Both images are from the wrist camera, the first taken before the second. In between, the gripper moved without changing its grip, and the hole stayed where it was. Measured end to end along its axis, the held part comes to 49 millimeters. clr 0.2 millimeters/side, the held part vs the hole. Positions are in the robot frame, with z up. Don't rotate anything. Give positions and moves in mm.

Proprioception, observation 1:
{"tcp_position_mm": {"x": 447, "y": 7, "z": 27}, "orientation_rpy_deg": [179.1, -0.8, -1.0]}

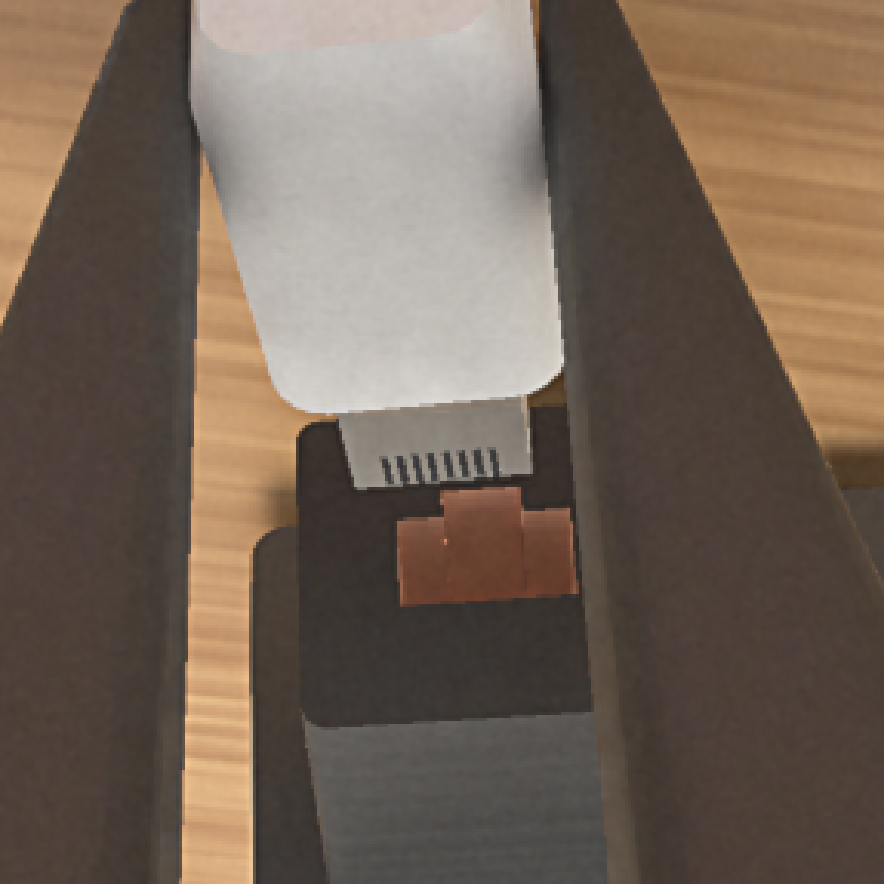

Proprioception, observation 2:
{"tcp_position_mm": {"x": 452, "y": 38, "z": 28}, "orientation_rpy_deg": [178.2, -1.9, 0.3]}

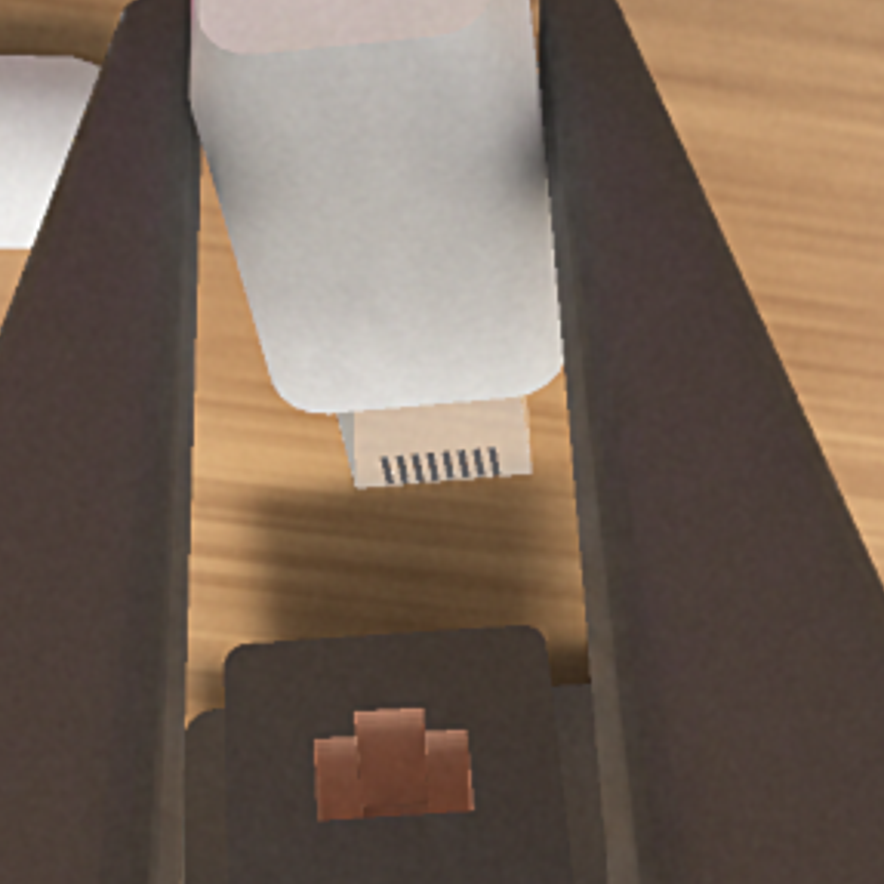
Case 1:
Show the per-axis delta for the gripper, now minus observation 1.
{"x": 5, "y": 31, "z": 1}
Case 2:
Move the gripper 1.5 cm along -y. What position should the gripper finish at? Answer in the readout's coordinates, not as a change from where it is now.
{"x": 452, "y": 23, "z": 28}
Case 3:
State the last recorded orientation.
[178.2, -1.9, 0.3]
